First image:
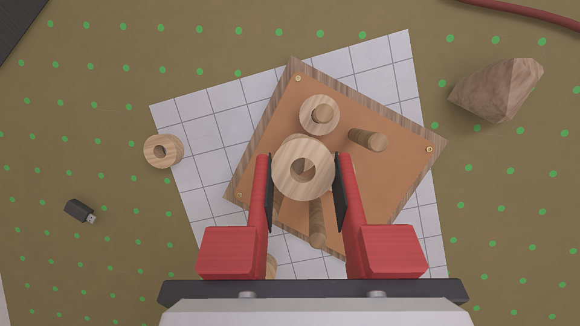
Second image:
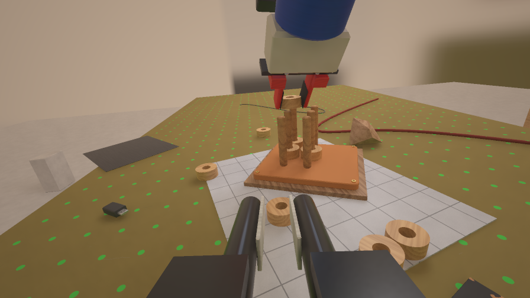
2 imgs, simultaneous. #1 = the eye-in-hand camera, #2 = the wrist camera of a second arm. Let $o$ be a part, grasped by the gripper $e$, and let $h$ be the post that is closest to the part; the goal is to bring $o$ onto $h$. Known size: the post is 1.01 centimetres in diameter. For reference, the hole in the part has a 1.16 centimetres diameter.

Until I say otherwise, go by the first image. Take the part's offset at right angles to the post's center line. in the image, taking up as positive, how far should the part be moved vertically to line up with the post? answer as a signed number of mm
-2 mm

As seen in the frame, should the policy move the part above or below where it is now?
Below

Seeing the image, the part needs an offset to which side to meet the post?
The left

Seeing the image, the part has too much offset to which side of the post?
The right

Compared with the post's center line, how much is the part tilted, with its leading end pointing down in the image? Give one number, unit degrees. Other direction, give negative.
0
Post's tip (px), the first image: (294, 167)
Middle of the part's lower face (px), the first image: (303, 164)
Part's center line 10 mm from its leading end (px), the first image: (302, 169)
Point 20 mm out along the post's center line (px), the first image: (291, 176)
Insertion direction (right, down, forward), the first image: [0.08, -0.19, 0.98]
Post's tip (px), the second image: (287, 110)
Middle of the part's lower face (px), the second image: (290, 106)
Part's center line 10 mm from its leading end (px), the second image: (290, 99)
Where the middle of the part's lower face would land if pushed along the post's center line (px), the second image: (290, 110)
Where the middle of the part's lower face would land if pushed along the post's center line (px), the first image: (303, 163)
